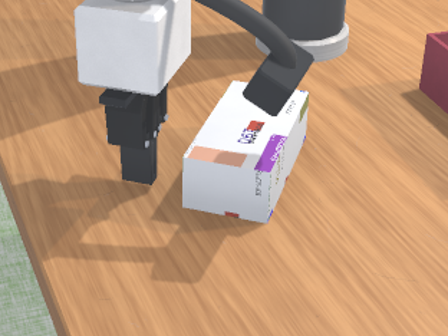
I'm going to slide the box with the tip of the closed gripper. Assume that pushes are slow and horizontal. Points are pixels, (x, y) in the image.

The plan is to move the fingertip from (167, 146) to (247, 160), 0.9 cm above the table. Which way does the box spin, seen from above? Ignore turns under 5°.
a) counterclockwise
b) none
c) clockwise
b
